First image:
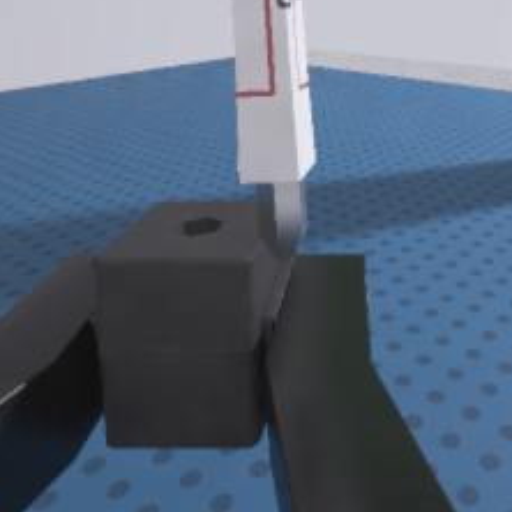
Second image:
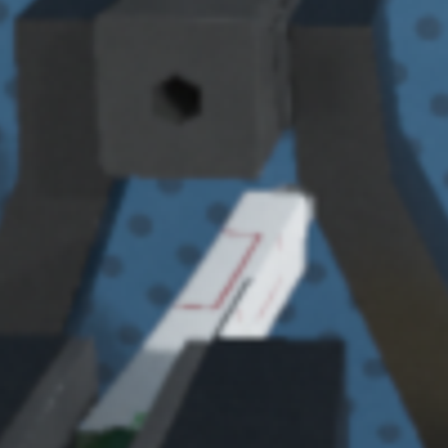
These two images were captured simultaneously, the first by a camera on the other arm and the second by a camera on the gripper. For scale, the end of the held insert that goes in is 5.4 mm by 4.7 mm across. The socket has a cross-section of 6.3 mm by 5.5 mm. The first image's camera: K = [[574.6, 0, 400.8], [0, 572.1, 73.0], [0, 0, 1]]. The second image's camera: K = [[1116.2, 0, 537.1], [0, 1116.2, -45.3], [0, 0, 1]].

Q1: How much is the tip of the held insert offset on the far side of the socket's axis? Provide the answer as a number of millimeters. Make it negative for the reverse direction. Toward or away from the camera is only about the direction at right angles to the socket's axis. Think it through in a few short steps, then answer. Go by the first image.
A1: The first image: tip at [285, 256], socket at [199, 226]
The second image: tip at [295, 195], socket at [177, 100]
Let g be the gap along the axis, d the offset away from the first image's camera, and s the offset to the right in the first image
s ≈ 9.7 mm
In the first image it looks -4.4 mm out along the axis: 0.93 g + 0.36 d - 0.02 s = -4.4
In the second image it looks 17.2 mm across the axis (right is positive): -0.83 d + 0.56 s = 17.2
Solving: g = 1.0 mm, d = -14.2 mm
Answer: -14.2
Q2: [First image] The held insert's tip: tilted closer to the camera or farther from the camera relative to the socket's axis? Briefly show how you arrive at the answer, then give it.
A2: Tip at [285, 256]
20 mm back along its center line: [273, 77]
If it were straight, that would be at [280, 78]
The difference has a component of 1.3 px farther from the camera
At about 1.44 px/mm, that's 1.3 / 1.44 = 0.9 mm
Its tail end leans asin(0.9 / 20) = 3° that way, so its tip points closer to the camera
Answer: closer
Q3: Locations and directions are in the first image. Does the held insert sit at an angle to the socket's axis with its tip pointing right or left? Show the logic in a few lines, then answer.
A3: Tip at [285, 256]
20 mm back along its center line: [273, 77]
If it were straight, that would be at [280, 78]
The difference has a component of 6.2 px left
At about 9.56 px/mm, that's 6.2 / 9.56 = 0.6 mm
Its tail end leans asin(0.6 / 20) = 2° that way, so its tip points right
Answer: right
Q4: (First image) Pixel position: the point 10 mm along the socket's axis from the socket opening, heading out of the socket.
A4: [195, 151]
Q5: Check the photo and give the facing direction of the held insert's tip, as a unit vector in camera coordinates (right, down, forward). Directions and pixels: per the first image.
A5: [0.04, 0.99, 0.10]
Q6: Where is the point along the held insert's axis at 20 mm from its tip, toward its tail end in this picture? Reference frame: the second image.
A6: [246, 277]
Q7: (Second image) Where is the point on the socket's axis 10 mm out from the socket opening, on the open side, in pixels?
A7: [148, 133]
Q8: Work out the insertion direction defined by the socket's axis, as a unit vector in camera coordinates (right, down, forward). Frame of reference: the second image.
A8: [-0.02, -0.22, 0.97]
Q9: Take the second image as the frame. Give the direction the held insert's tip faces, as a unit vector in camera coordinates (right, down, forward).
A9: [0.03, -0.19, 0.98]
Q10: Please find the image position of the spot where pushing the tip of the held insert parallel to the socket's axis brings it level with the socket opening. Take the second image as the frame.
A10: [297, 191]
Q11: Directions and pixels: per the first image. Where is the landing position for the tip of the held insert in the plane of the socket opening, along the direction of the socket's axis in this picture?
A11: [285, 264]
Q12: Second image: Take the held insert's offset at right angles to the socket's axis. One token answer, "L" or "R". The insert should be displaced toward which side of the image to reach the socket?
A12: L
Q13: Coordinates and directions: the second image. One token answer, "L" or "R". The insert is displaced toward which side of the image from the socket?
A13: R
